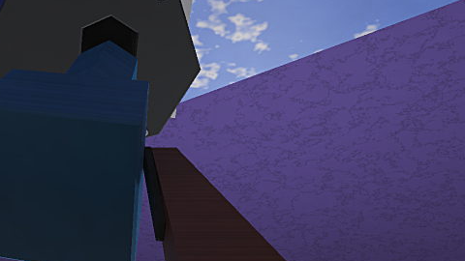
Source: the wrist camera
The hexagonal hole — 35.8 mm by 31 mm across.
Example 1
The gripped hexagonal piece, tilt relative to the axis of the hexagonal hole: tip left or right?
right

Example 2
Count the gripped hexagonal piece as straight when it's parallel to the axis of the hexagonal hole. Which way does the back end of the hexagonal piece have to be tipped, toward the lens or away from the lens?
Away from the lens

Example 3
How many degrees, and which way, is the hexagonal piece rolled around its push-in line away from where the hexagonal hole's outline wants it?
3° counterclockwise.

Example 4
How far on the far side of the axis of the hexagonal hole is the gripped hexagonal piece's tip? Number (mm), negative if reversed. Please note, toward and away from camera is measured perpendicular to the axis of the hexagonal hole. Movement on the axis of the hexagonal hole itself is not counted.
2.6

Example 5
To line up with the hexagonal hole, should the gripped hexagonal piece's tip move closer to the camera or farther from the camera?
closer

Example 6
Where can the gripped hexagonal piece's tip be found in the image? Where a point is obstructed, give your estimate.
(108, 71)

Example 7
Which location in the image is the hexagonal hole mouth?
(108, 45)

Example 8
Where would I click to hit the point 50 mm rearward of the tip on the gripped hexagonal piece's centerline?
(91, 107)

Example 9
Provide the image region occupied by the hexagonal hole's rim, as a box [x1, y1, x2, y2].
[80, 17, 136, 72]

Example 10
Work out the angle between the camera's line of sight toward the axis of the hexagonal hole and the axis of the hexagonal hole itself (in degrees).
23°

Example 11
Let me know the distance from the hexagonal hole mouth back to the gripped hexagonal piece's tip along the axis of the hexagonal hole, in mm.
27.7 mm

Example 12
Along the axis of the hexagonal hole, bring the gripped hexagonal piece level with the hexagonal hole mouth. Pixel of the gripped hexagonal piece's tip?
(107, 49)

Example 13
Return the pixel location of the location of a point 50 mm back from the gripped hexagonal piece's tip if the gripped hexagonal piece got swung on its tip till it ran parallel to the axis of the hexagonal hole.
(108, 125)
